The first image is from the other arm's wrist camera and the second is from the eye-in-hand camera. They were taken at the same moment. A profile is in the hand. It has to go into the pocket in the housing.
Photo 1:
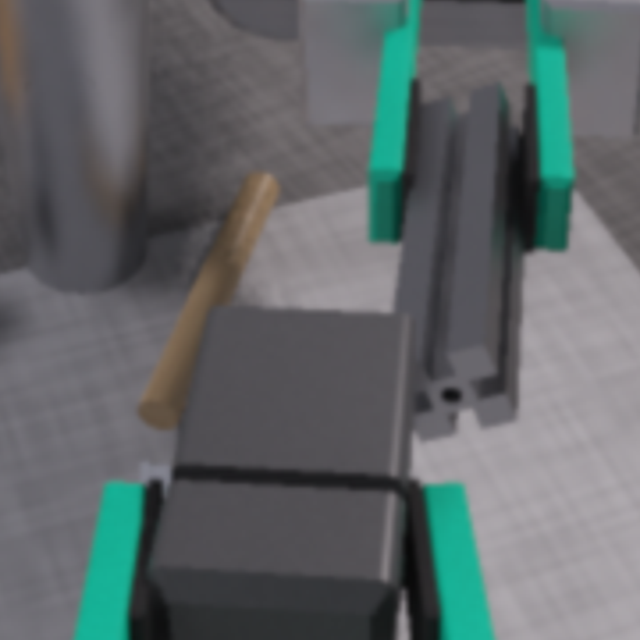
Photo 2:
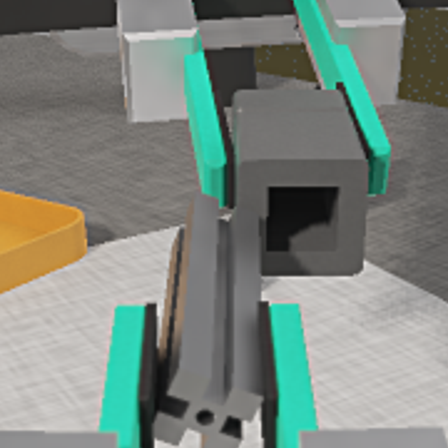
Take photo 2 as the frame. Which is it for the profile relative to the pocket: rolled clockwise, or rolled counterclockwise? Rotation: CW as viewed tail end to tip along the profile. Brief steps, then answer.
Across its tip, its midline runs from (183,218) to (245,241)
Matched to the pocket, that would run from (181,230) to (248,230)
So it's rolled about 22° clockwise
Answer: clockwise
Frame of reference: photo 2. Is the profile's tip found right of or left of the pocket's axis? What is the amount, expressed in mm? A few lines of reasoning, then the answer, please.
Tip at (214,230), pocket at (302,219)
Gap along the axis ≈ 1.2 mm
Pushed straight in, it lands at (214,226)
Its miss has a component of 88.2 px left
Scale that way ≈ 6.67 px/mm
Offset = 88.2 / 6.67 = 13.2 mm
Answer: left, 13.2 mm
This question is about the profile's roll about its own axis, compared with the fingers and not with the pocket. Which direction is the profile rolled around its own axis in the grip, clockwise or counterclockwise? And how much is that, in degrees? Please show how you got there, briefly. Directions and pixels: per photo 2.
Across its tip, its midline runs from (183,218) to (245,241)
Square in the fingers, that would run from (181,230) to (248,230)
So it's rolled about 22° clockwise
Answer: clockwise, 22°
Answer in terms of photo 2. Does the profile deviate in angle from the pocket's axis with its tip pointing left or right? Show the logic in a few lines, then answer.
Tip at (214,230)
30 mm back along its center line: (209,333)
If it were straight, that would be at (217,334)
The difference has a component of 7.5 px left
At about 8.0 px/mm, that's 7.5 / 8.0 = 0.9 mm
Its tail end leans asin(0.9 / 30) = 2° that way, so its tip points right
Answer: right
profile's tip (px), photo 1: (451,395)
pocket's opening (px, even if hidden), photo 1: (312,388)
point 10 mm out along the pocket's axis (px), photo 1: (322,322)
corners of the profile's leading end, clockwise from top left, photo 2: (195,190), (258,213), (233,269), (171,246)
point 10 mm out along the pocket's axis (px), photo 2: (308,249)
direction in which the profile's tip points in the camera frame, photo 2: [0.03, -0.40, 0.91]
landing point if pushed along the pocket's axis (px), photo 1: (451,404)
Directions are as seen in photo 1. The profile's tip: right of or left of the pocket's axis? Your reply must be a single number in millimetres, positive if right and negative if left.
13.2
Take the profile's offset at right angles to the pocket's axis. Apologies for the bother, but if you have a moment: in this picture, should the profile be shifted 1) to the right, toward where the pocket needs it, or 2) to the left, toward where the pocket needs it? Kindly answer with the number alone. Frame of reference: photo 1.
2
